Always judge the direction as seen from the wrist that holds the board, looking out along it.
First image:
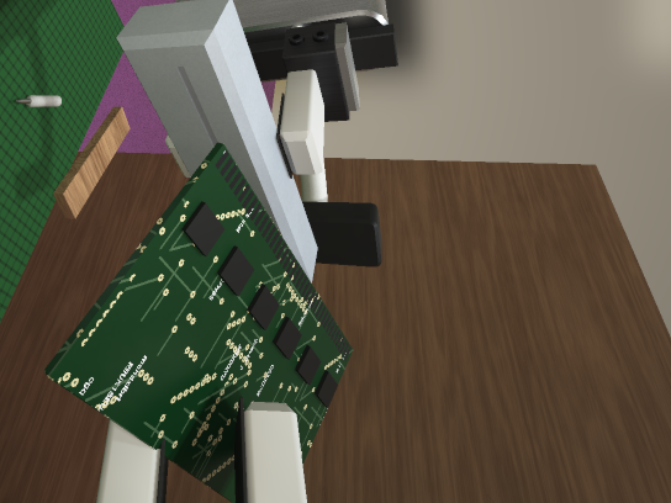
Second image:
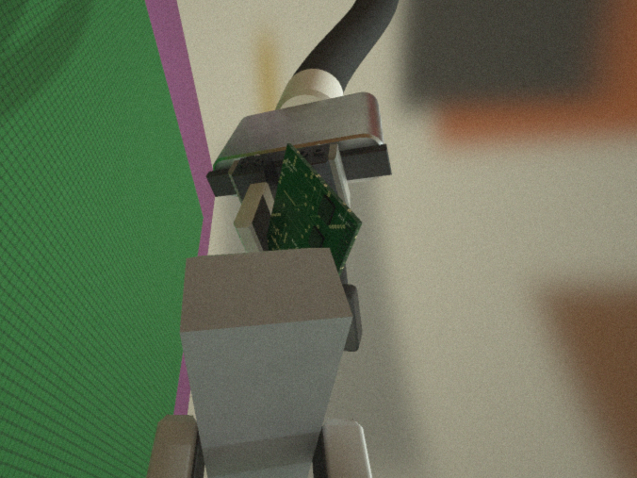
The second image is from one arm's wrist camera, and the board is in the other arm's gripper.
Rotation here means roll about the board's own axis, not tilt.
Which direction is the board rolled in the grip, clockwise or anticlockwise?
anticlockwise
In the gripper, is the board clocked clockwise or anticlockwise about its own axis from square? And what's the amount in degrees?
anticlockwise, 33 degrees
